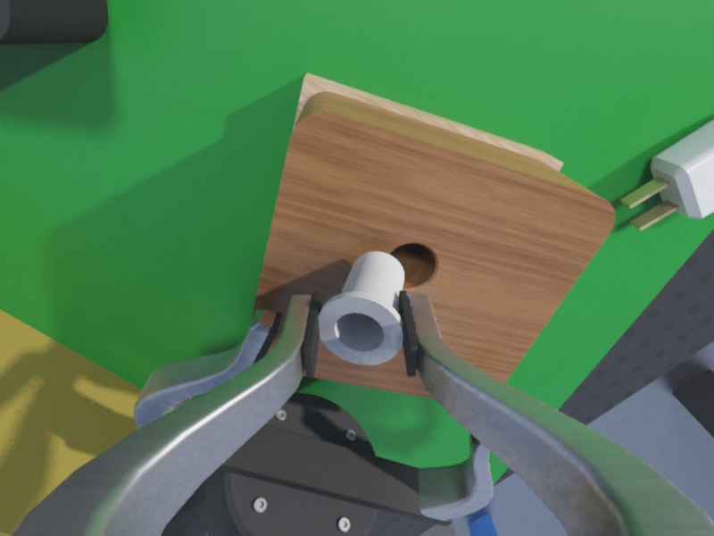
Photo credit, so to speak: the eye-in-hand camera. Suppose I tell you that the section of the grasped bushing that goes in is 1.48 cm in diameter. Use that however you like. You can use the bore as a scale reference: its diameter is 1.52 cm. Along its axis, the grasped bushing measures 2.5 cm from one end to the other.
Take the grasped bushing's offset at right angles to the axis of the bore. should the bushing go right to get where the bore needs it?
yes
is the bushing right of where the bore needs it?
no
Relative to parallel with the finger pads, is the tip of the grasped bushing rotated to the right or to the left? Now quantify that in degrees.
13 deg right
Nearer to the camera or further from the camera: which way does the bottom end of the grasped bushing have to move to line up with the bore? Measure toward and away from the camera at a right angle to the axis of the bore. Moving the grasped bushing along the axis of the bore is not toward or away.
Further
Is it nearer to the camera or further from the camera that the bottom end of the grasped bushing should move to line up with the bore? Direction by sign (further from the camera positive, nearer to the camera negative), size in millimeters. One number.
+3
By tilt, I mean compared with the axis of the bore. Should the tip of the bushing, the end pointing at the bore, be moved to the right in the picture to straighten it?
No
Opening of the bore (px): [410, 267]
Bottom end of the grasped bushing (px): [378, 274]
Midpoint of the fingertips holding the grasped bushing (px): [360, 303]
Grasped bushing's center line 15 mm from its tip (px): [367, 307]
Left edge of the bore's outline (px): [385, 274]
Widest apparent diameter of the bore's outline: 52 px
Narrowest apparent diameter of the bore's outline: 44 px
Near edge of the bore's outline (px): [405, 245]
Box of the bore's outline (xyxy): [384, 244, 436, 289]
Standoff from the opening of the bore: 4 mm
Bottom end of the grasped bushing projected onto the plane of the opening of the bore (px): [376, 266]
